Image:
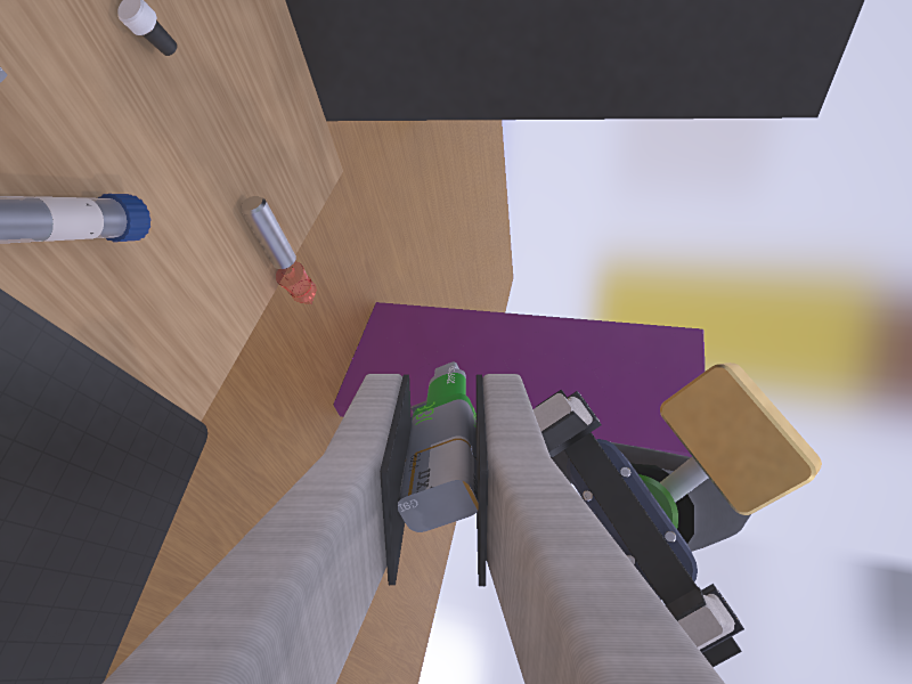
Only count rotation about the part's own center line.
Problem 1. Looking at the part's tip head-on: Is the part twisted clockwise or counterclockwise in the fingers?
clockwise
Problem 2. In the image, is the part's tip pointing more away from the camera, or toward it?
away
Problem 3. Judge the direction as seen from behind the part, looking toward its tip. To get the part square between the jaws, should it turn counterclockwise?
no
